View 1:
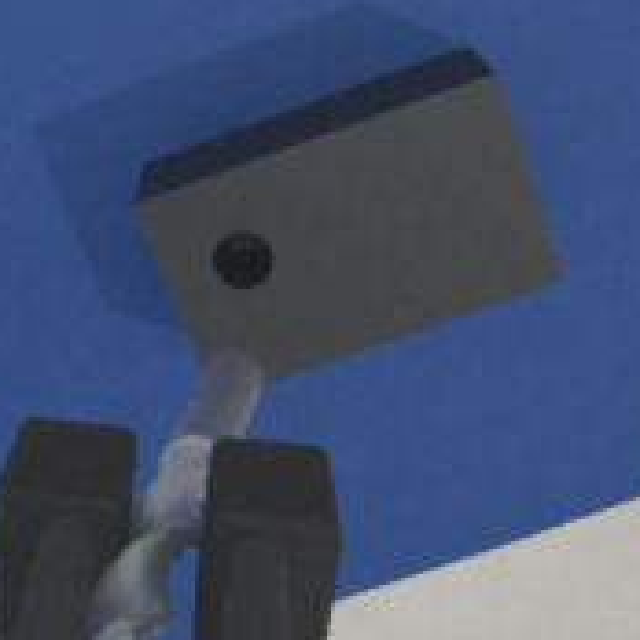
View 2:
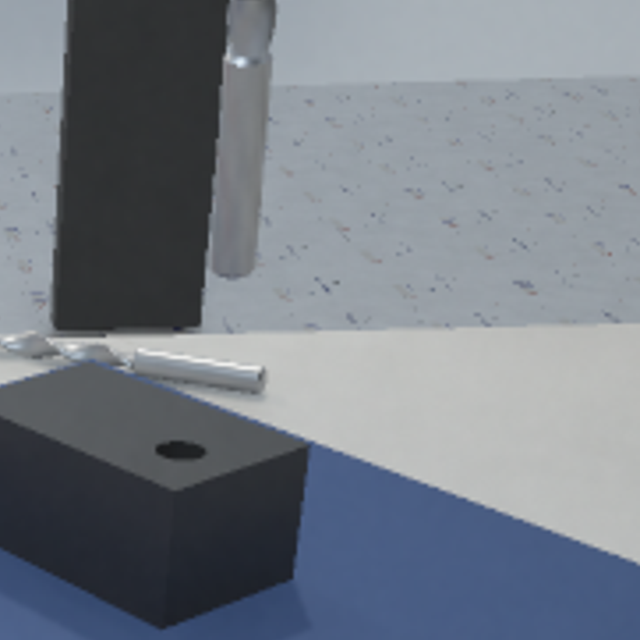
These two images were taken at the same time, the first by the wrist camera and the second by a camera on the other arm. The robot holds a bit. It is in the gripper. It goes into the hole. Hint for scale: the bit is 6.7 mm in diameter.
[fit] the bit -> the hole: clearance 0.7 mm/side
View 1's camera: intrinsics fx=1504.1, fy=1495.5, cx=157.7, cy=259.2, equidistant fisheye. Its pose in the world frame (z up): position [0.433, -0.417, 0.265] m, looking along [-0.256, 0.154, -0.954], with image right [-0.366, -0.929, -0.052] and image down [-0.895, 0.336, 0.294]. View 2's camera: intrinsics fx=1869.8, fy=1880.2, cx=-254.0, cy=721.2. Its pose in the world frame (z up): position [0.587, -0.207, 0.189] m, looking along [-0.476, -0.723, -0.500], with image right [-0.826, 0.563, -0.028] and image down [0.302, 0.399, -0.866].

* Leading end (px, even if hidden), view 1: (234, 375)
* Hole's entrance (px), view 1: (242, 260)
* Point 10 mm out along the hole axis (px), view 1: (242, 284)
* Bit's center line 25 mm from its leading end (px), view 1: (203, 446)
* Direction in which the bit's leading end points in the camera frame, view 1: [0.17, -0.21, 0.96]
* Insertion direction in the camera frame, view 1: [0.05, -0.29, 0.95]
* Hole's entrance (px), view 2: (180, 450)
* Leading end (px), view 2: (232, 271)
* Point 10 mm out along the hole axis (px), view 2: (186, 389)
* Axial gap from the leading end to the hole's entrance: 28.1 mm
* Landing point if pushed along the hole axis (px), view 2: (214, 449)
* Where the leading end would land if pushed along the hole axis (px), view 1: (235, 297)
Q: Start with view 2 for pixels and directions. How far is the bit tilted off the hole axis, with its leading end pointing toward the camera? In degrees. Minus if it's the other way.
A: -8
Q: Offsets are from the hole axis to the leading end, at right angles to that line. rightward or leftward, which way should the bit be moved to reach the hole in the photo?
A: leftward
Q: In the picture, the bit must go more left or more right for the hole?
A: More left
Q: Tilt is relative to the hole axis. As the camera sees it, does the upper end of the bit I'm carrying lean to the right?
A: No
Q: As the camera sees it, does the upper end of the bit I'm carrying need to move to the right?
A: Yes
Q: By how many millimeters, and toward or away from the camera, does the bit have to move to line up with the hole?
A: 1.5 mm toward the camera.
